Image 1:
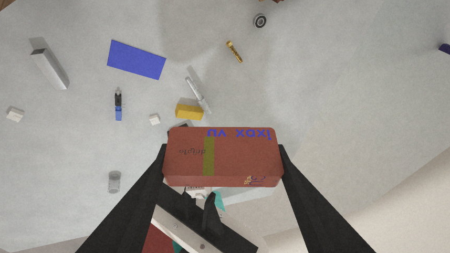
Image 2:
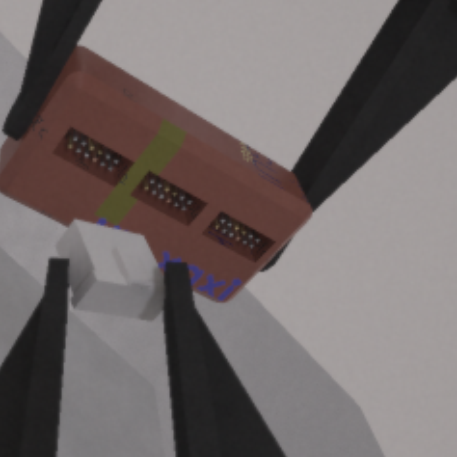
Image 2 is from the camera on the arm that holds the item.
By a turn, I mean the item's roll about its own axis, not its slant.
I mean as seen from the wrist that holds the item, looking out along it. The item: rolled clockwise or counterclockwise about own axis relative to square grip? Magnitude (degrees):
32° clockwise
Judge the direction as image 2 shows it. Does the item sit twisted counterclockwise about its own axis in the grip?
No
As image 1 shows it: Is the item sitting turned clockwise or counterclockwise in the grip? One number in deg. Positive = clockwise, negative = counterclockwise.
-32
